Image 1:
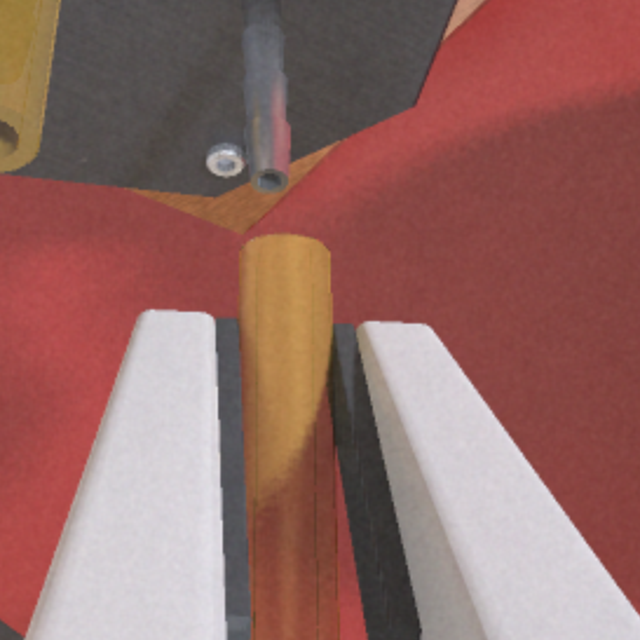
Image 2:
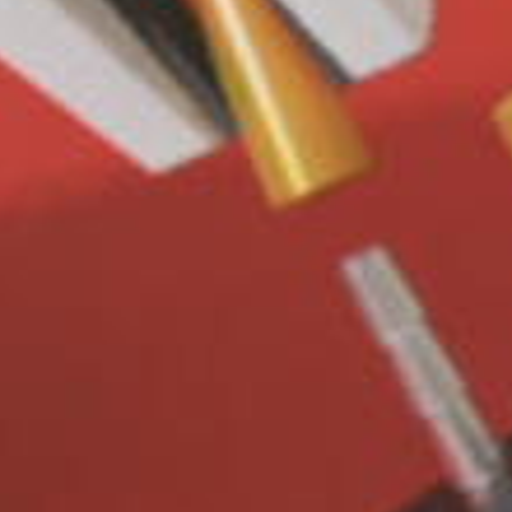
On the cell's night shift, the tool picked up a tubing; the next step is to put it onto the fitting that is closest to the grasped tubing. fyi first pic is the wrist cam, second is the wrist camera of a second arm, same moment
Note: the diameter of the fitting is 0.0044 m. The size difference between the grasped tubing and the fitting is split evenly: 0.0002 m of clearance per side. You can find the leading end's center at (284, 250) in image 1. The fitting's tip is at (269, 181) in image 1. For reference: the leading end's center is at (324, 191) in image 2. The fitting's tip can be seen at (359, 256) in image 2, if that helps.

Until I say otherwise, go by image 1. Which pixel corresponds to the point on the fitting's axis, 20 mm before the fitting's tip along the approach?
(279, 382)
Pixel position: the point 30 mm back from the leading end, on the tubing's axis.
(285, 630)
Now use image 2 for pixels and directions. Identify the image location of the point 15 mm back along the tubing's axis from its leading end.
(248, 6)
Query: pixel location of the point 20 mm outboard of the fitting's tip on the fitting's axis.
(225, 16)
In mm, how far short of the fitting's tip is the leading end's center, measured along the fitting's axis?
5.0 mm
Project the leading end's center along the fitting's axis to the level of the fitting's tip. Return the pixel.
(356, 248)
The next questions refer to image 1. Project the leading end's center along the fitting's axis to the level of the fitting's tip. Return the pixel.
(282, 206)
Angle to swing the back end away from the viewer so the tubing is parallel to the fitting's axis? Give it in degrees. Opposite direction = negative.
-14
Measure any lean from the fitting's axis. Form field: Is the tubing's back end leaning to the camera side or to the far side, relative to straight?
The back end leans 14° to the far side.
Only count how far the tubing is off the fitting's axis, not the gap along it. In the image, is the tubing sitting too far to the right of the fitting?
Yes
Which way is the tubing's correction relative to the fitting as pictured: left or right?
Left
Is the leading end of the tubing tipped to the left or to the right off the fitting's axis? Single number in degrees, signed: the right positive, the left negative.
3
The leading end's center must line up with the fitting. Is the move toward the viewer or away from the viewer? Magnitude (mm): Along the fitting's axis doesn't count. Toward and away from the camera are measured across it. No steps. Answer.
Toward, 3.5 mm
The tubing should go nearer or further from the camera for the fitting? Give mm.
Nearer, 3.5 mm.
